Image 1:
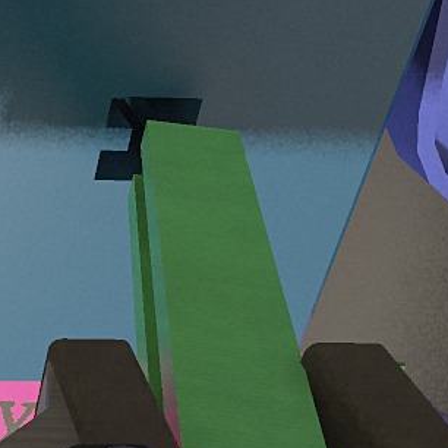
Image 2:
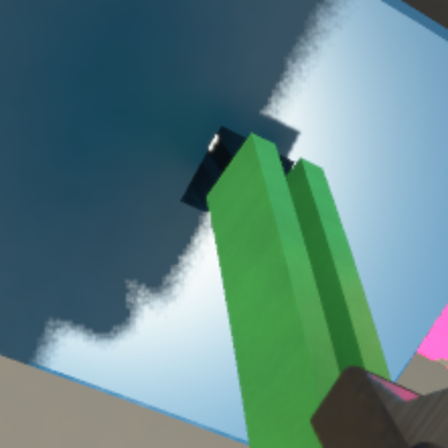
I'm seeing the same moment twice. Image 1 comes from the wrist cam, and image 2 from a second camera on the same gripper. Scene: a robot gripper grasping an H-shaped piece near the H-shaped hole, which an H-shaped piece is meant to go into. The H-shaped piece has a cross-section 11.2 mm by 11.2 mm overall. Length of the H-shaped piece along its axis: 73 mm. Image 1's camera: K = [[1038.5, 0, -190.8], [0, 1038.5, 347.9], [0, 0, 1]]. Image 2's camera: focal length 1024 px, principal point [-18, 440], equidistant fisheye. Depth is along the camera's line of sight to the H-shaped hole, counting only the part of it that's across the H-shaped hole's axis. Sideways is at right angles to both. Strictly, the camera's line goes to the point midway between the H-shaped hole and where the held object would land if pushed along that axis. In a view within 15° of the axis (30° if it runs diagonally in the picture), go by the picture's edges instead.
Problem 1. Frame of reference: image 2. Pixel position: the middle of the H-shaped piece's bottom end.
[264, 182]

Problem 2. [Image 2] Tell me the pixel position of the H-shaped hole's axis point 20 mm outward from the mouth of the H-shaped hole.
[279, 243]

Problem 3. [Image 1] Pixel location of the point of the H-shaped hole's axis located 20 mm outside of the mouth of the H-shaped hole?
[197, 211]

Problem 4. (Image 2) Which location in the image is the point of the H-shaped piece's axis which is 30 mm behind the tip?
[305, 341]

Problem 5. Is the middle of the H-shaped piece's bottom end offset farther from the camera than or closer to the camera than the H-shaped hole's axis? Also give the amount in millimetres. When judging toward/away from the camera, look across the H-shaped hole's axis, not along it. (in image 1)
farther, 2.5 mm

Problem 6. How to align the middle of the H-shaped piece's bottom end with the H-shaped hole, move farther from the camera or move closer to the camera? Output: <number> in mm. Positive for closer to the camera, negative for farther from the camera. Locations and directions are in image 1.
2.5

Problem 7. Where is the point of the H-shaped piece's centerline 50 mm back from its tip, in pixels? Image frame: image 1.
[219, 404]

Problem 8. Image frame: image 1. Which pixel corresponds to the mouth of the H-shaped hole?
[147, 140]

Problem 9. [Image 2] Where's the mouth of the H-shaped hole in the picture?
[237, 181]

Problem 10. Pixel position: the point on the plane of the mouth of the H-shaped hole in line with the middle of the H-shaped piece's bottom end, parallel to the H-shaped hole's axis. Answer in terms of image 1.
[166, 145]

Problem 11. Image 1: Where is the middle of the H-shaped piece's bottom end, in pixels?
[181, 165]

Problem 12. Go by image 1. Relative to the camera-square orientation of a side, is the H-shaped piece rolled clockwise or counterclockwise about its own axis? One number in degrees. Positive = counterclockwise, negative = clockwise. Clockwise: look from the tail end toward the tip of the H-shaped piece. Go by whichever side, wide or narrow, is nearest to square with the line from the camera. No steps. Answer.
-21.3

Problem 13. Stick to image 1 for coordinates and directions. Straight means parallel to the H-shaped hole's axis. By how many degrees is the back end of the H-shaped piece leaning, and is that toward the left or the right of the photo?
10.8°, toward the left.

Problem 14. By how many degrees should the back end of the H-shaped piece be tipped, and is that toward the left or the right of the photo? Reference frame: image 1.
10.8°, toward the right.

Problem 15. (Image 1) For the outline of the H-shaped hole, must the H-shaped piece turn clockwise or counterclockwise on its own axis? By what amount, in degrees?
0.0°

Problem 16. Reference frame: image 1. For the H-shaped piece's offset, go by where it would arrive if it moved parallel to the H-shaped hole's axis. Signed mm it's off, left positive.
-1.6 mm

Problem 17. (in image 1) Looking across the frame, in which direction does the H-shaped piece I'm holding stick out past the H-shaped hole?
To the right.

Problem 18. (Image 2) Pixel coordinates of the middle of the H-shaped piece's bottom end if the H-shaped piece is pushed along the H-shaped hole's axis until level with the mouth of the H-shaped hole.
[252, 165]

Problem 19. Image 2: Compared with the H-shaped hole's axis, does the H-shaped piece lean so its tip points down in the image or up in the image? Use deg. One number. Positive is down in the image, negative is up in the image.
-13.2

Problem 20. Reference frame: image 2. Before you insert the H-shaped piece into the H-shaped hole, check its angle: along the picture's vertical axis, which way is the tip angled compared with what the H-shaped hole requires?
Up
